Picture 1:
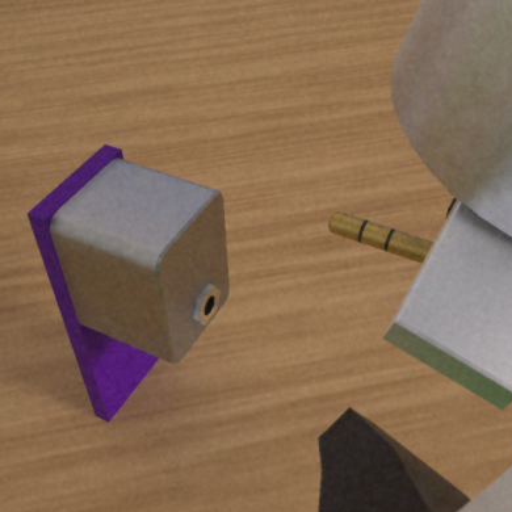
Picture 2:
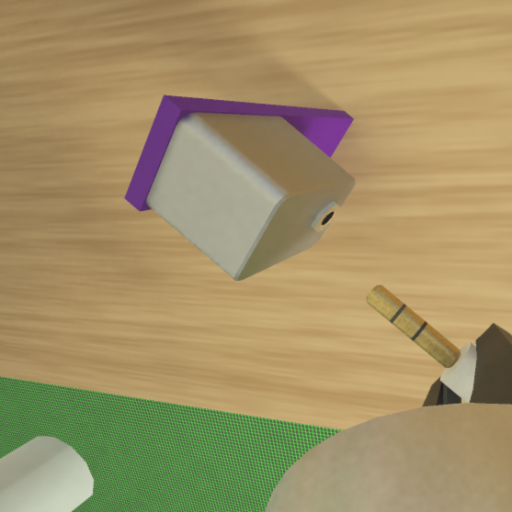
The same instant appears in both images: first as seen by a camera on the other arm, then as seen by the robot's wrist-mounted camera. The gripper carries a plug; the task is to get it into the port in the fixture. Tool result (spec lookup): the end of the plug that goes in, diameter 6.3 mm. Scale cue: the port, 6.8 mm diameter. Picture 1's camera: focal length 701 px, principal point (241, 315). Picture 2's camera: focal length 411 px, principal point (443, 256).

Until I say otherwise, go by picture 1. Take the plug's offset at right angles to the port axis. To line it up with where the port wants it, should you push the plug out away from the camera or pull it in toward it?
Push out

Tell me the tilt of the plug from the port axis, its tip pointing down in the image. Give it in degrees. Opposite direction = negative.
-1

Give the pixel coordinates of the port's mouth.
(209, 305)

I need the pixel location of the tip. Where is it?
(331, 220)

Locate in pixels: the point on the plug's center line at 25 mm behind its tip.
(419, 249)

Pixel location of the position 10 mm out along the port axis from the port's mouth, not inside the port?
(236, 316)

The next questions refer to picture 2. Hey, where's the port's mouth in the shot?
(327, 218)

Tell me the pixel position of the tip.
(371, 291)

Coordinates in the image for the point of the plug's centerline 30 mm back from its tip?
(455, 361)

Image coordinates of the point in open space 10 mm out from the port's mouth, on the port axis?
(347, 235)

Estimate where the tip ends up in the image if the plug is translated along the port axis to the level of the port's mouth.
(277, 211)

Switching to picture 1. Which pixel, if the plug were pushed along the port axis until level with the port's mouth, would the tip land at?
(222, 185)
